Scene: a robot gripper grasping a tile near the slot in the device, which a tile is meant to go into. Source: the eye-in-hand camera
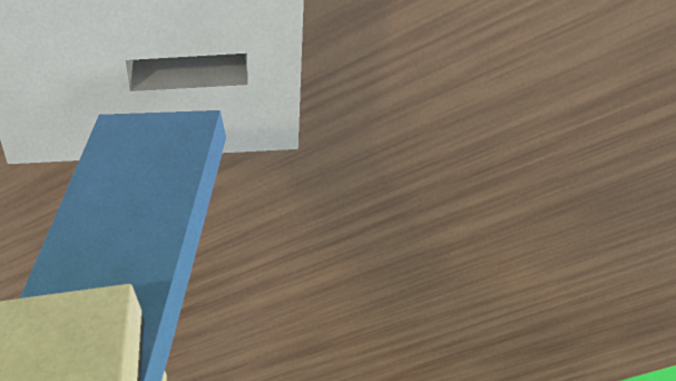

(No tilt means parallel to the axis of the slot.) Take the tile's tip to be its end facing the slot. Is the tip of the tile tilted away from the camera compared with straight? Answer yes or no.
no
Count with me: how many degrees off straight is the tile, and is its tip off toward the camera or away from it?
4 degrees, toward the camera.
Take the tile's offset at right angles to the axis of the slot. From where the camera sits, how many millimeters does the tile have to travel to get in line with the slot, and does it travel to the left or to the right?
4.0 mm, to the right
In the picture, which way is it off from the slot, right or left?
left
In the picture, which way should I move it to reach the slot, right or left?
right
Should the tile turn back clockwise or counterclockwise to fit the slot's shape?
clockwise
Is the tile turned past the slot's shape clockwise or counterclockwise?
counterclockwise
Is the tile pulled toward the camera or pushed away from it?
pulled
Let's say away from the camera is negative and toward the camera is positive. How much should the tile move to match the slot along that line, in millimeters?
-1.2 mm
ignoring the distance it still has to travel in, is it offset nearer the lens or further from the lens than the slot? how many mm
nearer the lens, 1.2 mm
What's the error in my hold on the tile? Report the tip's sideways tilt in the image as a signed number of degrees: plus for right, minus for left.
11°
